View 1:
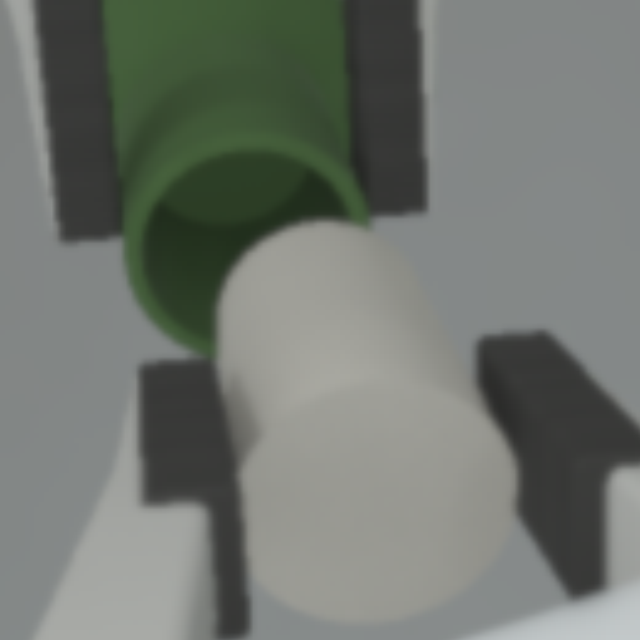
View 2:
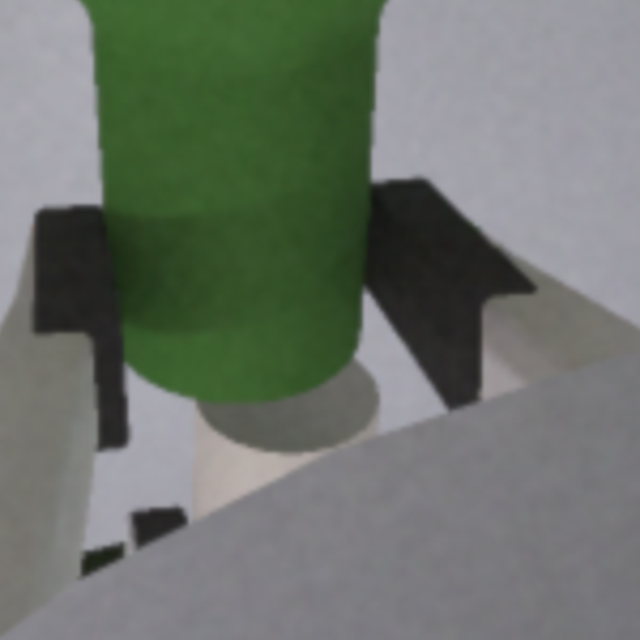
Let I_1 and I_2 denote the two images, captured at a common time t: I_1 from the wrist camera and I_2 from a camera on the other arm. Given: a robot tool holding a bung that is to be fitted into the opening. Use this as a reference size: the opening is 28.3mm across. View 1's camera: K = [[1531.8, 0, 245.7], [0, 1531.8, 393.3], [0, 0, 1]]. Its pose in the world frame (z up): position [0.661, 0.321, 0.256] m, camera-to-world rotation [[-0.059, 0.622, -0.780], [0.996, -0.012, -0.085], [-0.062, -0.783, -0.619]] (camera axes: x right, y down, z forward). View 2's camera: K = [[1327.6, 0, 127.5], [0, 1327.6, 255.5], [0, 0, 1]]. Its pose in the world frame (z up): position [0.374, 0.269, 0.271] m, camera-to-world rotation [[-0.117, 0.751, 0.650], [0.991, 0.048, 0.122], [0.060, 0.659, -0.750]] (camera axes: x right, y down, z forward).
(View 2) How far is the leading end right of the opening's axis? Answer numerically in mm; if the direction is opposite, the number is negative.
6.9
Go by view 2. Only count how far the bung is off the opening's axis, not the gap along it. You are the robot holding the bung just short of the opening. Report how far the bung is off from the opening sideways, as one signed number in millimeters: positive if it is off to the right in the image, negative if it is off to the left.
+6.9 mm
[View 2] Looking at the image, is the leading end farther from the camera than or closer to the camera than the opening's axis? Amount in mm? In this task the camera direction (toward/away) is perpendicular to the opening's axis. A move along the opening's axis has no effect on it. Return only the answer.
4.4 mm farther
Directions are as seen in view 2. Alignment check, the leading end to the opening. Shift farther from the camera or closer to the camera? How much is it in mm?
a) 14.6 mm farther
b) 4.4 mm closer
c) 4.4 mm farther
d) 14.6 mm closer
b
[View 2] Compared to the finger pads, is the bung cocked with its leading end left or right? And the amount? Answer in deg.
0°
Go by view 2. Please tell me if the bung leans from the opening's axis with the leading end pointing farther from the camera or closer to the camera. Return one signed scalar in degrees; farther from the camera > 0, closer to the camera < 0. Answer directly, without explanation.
0
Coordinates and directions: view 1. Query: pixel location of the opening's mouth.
x=248, y=251
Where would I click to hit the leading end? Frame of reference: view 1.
x=320, y=318
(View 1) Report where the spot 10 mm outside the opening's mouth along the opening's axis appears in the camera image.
x=255, y=284
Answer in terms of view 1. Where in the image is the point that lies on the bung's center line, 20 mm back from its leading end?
x=343, y=396
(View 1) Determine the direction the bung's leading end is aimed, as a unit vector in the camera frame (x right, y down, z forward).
[-0.09, -0.49, 0.87]
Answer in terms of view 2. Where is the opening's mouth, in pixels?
x=235, y=325
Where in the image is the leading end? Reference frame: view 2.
x=286, y=392
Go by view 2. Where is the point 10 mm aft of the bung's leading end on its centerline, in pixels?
x=285, y=447
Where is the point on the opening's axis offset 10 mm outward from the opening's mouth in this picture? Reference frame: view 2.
x=236, y=384
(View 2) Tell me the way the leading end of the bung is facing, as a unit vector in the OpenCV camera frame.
[-0.05, -0.84, -0.54]
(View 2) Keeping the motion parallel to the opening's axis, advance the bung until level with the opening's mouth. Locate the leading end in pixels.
x=288, y=306
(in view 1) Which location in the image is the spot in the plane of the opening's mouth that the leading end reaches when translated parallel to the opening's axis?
x=306, y=268
